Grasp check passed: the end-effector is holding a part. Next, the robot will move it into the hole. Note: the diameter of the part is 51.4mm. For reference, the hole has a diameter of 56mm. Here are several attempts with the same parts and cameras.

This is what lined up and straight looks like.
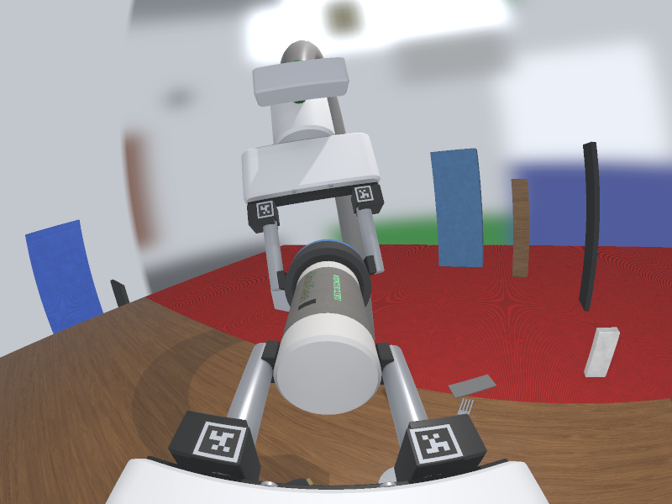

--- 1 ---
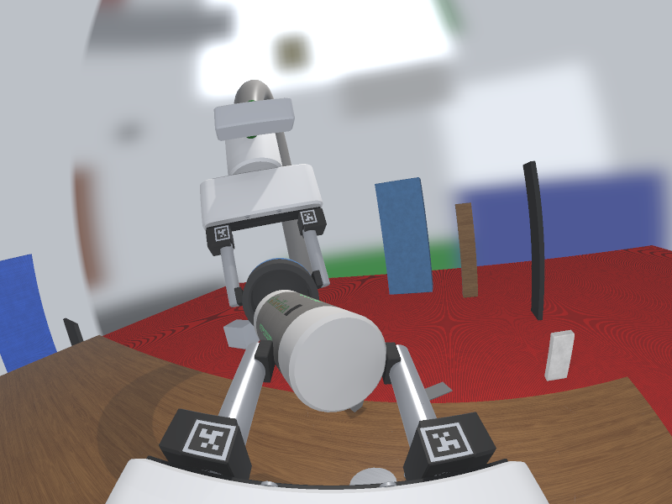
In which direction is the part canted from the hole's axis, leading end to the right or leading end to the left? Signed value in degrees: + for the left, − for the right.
13
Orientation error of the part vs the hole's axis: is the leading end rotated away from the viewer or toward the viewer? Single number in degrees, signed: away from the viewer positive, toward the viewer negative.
9
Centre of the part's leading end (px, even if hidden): [283, 320]
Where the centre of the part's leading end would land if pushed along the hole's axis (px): [282, 308]
